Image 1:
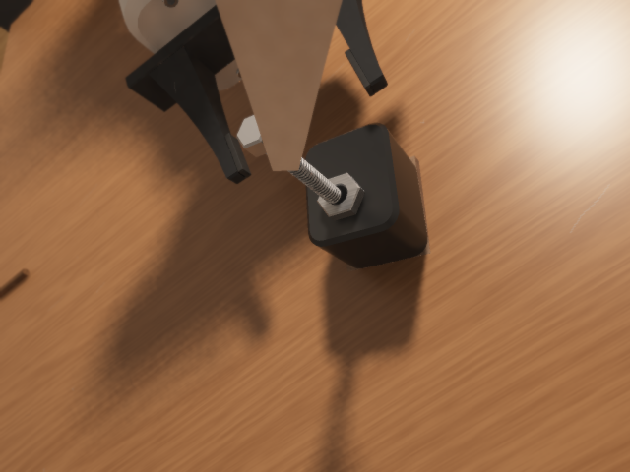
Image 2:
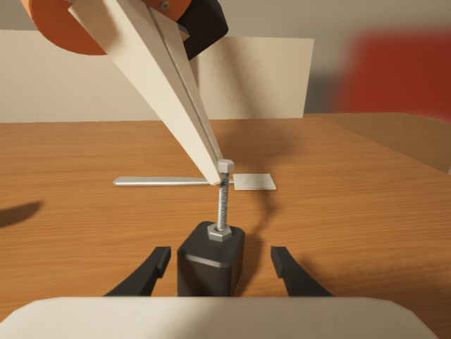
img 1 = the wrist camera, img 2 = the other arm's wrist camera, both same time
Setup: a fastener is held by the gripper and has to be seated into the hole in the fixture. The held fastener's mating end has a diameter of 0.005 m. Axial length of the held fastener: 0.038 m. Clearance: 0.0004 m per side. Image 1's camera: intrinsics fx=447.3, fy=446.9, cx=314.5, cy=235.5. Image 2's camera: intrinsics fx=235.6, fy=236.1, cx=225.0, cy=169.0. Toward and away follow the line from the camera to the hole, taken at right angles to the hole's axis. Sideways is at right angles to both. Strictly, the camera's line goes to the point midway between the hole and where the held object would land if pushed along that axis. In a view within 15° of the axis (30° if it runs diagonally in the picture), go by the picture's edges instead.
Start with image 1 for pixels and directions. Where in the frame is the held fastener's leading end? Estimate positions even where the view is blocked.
(333, 195)
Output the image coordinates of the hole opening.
(337, 194)
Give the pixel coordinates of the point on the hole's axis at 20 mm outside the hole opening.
(299, 162)
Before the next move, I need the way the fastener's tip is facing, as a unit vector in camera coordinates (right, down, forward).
[0.50, 0.31, 0.81]
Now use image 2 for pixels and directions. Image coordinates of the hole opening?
(219, 228)
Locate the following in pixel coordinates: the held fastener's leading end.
(221, 228)
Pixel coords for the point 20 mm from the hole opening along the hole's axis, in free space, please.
(221, 194)
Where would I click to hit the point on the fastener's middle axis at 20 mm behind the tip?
(223, 194)
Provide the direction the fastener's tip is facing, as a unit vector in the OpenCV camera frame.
[-0.06, 0.95, 0.30]
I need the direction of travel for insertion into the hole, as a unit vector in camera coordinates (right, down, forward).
[-0.06, 0.95, 0.30]
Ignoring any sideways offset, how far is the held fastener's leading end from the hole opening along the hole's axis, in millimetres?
0.2 mm
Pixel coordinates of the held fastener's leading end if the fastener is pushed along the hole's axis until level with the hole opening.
(221, 228)
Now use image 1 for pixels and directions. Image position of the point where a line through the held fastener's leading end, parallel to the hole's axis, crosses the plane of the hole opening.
(334, 196)
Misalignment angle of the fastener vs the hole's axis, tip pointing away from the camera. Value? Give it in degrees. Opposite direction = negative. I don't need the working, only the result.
0
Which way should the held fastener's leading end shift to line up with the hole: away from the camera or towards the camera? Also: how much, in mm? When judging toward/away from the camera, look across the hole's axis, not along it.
0.5 mm towards
